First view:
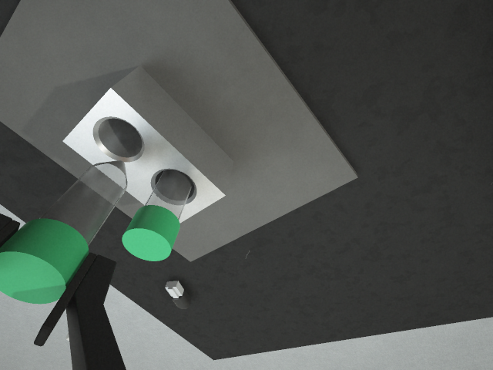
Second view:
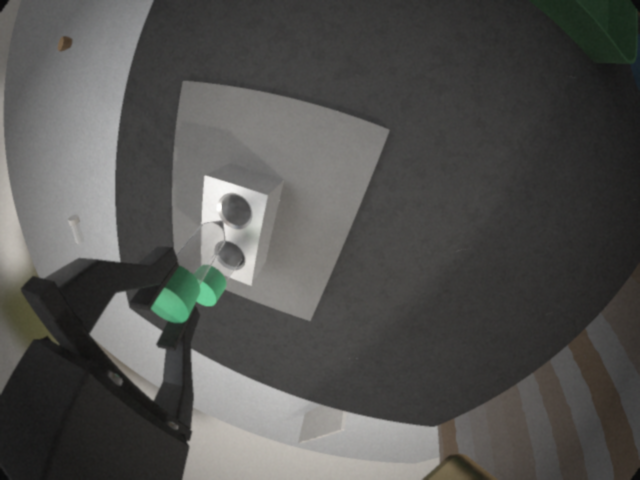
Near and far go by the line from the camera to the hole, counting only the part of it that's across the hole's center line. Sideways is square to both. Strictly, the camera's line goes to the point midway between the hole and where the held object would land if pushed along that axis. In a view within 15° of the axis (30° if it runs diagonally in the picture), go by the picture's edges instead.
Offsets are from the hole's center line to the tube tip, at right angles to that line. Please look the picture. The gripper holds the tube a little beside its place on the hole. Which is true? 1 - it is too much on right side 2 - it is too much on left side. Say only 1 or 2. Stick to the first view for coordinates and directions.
1
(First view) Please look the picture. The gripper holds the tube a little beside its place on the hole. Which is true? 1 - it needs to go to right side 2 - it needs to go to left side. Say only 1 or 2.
2
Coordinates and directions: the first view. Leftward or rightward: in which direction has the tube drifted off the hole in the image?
Rightward
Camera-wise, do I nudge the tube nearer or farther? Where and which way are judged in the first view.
nearer
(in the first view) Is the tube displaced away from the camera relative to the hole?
Yes
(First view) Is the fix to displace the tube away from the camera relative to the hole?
No
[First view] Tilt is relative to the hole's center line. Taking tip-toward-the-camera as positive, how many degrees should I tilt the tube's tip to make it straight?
9 degrees
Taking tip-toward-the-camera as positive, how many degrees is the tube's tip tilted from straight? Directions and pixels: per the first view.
-9 degrees
